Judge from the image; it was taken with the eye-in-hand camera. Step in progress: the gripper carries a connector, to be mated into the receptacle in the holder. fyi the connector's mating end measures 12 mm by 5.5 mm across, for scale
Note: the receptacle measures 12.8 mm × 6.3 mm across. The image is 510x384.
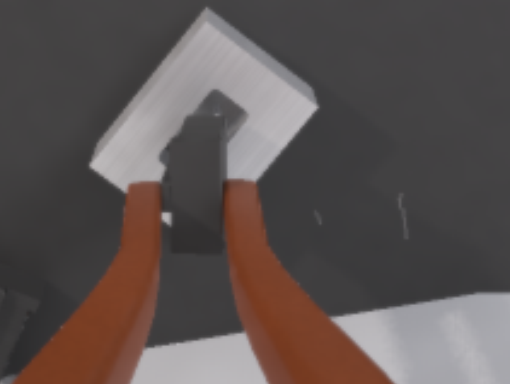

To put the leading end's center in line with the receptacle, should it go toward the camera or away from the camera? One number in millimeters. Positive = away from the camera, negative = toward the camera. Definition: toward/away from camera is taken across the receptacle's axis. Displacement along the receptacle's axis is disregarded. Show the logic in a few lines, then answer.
Leading end at (206, 159), receptacle at (203, 136)
Gap along the axis ≈ 2.2 mm
Pushed straight in, it lands at (206, 153)
Its miss has a component of 16.3 px away from the camera
Scale that way ≈ 7.14 px/mm
Offset = 16.3 / 7.14 = 2.3 mm
Answer: -2.3
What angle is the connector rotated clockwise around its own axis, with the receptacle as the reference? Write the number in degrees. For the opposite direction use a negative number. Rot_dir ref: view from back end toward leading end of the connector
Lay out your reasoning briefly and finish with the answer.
Across its leading end, its midline runs from (185, 158) to (227, 159)
Matched to the receptacle, that would run from (190, 146) to (222, 172)
So it's rolled about 39° counterclockwise
Answer: -39
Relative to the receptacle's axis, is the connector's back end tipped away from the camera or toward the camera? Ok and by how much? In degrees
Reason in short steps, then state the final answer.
Leading end at (206, 159)
10 mm back along its center line: (199, 183)
If it were straight, that would be at (205, 187)
The difference has a component of 4.0 px toward the camera
At about 7.76 px/mm, that's 4.0 / 7.76 = 0.5 mm
Its back end leans asin(0.5 / 10) = 3° that way, so its leading end points away from the camera
Answer: 3° toward
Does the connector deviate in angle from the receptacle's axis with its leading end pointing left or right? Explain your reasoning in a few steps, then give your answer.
Leading end at (206, 159)
10 mm back along its center line: (199, 183)
If it were straight, that would be at (205, 187)
The difference has a component of 6.2 px left
At about 8.21 px/mm, that's 6.2 / 8.21 = 0.8 mm
Its back end leans asin(0.8 / 10) = 5° that way, so its leading end points right
Answer: Right
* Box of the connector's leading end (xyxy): [185, 114, 227, 203]
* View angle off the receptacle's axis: 19°
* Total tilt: 5°
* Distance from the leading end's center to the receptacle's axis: 2.3 mm
